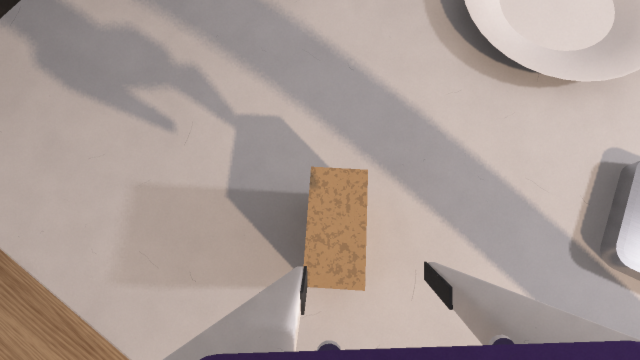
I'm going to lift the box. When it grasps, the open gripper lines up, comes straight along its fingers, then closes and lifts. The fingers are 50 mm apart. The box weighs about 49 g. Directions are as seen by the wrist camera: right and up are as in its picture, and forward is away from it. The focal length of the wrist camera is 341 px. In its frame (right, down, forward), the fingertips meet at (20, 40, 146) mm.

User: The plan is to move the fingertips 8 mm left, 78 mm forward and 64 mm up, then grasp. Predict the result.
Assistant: The fingers miss it, and close on air.
